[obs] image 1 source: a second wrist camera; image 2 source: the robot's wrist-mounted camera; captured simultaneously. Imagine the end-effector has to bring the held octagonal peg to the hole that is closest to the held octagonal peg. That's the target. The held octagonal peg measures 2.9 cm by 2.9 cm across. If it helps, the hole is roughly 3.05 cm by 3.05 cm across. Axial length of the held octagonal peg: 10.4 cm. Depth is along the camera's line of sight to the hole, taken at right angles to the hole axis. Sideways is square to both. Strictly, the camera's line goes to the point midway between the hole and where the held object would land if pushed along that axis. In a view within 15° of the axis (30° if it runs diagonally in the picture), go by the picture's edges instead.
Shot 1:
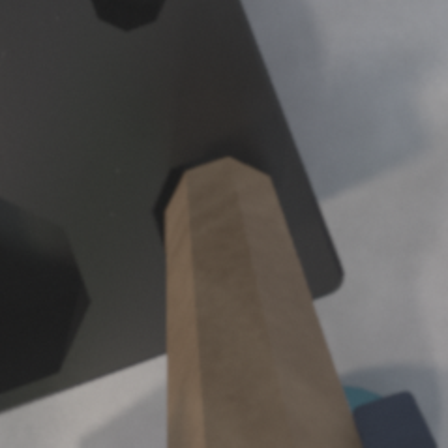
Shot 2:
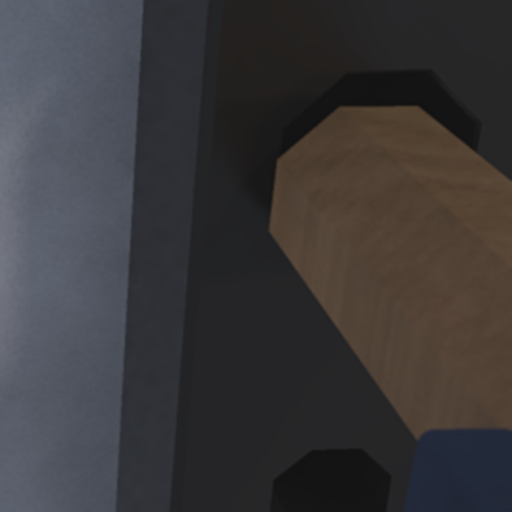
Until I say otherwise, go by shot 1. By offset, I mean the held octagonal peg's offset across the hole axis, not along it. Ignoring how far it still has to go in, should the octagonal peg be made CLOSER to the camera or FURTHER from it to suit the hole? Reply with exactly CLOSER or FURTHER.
FURTHER

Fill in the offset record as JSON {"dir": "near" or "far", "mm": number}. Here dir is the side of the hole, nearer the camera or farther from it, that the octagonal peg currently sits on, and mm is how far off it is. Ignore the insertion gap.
{"dir": "near", "mm": 2.8}

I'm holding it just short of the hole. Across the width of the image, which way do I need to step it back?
To the left.

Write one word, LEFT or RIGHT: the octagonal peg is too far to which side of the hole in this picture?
RIGHT

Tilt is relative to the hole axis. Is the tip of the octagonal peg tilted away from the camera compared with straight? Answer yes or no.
no

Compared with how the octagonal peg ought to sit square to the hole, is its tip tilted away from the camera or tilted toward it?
Toward it

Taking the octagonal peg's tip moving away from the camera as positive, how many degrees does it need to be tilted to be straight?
2.4°
